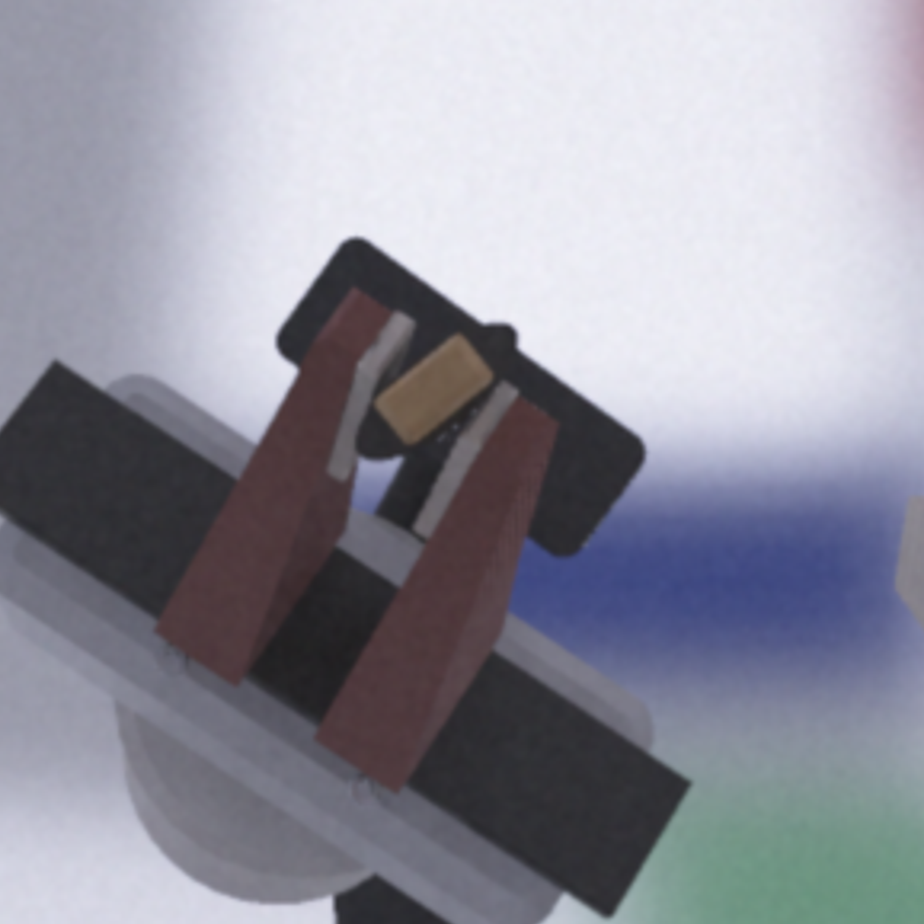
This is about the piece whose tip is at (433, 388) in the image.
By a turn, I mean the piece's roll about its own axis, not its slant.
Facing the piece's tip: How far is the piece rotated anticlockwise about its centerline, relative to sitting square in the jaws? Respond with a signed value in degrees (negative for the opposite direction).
-18
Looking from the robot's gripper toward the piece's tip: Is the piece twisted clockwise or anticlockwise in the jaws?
anticlockwise
